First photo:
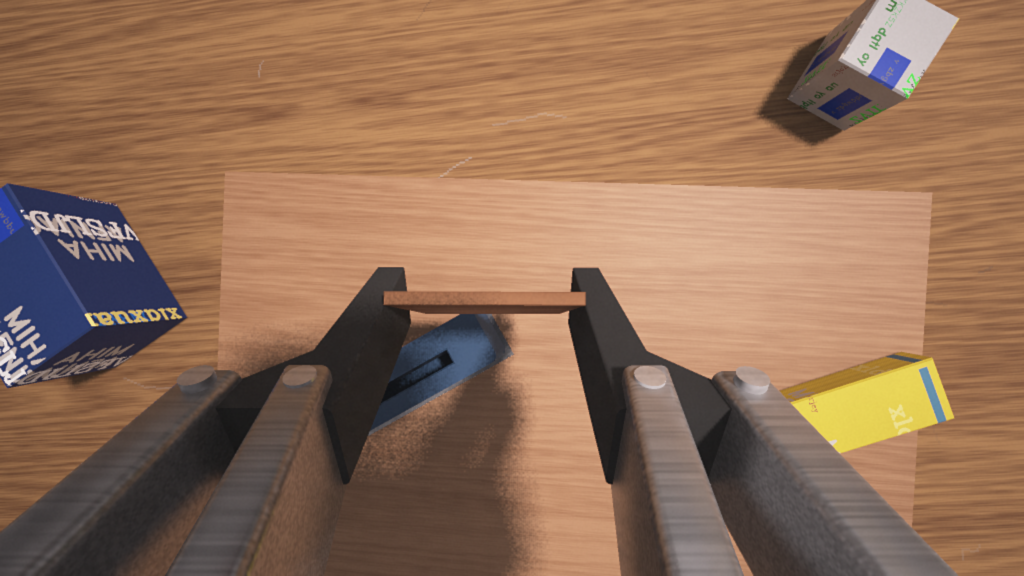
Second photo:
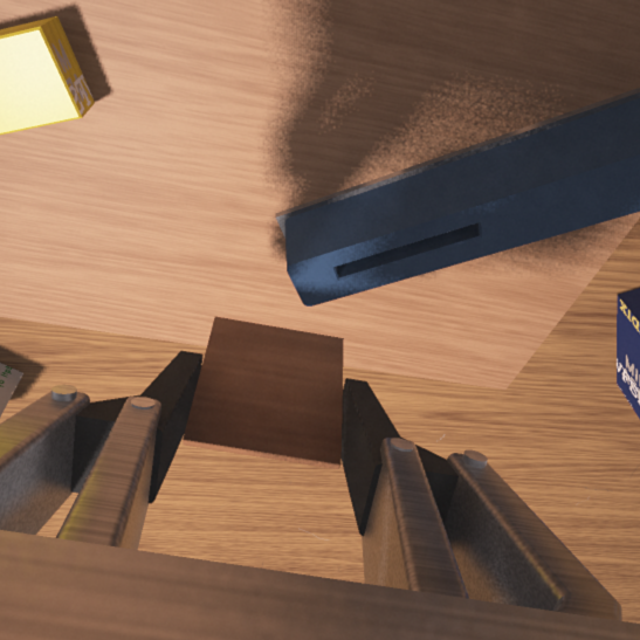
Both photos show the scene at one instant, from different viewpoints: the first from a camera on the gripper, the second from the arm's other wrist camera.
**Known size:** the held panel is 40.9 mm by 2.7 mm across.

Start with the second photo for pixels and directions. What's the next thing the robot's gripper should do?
Swing the held panel's rear end 7° right, pivoting on its leading end. Twist it 29° counterclockwise, as seen from its rear end. Move the held panel 41.8 mm right and 12.6 mm closer to the camera. Then slide it straight in.

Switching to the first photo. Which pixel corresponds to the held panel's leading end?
(492, 309)

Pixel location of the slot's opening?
(394, 387)

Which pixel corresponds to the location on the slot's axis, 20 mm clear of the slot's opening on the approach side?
(368, 398)

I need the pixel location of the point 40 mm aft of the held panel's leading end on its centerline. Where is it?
(485, 299)

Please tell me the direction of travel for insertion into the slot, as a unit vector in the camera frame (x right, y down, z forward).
[0.11, 0.07, 0.99]

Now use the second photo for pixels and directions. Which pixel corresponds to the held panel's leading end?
(279, 329)

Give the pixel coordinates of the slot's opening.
(405, 252)

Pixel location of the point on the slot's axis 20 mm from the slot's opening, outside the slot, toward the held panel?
(419, 298)

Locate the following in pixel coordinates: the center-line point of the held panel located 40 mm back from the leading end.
(263, 442)

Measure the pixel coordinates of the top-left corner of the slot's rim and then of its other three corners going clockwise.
(334, 267), (479, 223), (480, 236), (339, 279)

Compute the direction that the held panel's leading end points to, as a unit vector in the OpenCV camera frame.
[0.10, -0.75, 0.65]

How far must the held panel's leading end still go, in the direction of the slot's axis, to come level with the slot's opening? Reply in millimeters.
11.4 mm

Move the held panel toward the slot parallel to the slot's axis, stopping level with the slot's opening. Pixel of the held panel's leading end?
(278, 304)

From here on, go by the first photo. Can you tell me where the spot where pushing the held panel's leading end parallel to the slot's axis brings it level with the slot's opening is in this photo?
(497, 310)

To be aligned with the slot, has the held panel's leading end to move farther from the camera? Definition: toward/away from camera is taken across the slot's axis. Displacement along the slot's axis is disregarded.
yes

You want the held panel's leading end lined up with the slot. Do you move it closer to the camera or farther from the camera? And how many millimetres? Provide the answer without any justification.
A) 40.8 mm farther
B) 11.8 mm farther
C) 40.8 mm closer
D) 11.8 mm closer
A
